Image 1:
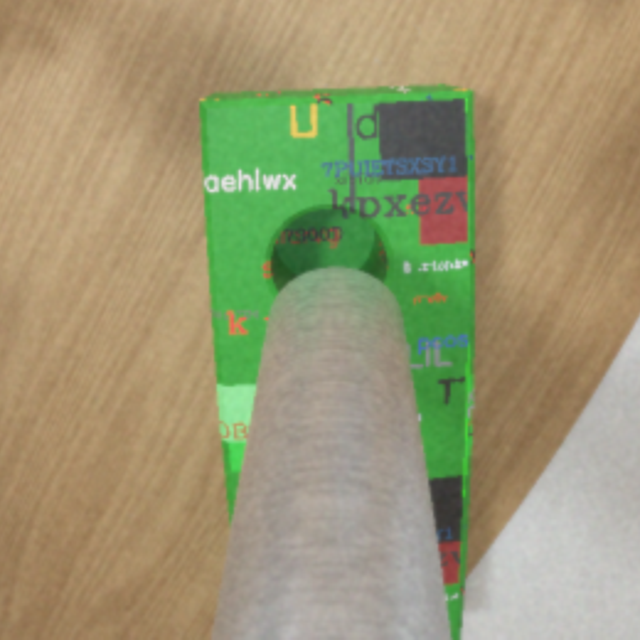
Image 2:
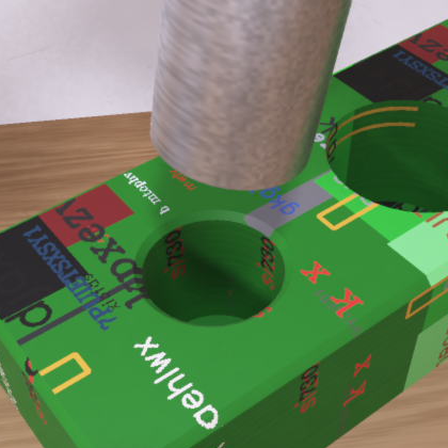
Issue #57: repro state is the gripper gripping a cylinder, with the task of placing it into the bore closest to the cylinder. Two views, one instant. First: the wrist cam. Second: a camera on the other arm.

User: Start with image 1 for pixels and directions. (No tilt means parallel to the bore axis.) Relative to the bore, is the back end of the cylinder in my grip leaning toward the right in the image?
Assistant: No

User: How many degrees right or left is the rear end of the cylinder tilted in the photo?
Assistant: 4.4° left.

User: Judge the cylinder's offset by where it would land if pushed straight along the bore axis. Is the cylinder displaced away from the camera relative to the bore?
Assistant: Yes

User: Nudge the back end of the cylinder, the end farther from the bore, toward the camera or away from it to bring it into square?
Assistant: Toward the camera

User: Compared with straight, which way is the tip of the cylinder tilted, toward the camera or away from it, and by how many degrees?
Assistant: Toward the camera, 8.7°
